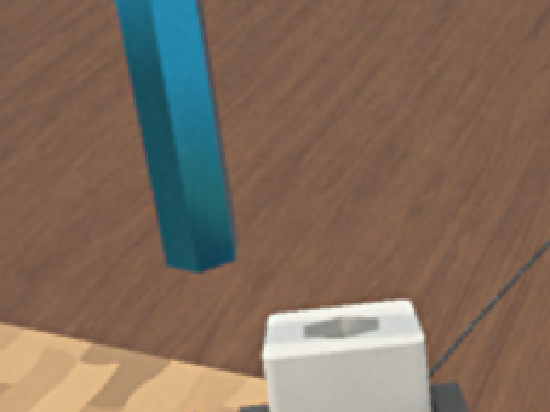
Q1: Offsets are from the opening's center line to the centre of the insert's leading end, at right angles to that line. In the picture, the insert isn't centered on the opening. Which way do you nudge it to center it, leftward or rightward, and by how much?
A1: Rightward, 17.3 mm
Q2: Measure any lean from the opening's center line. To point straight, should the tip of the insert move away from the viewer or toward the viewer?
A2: toward
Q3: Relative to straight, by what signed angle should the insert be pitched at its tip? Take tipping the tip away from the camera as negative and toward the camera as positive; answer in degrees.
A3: +19°
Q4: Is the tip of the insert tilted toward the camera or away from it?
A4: away
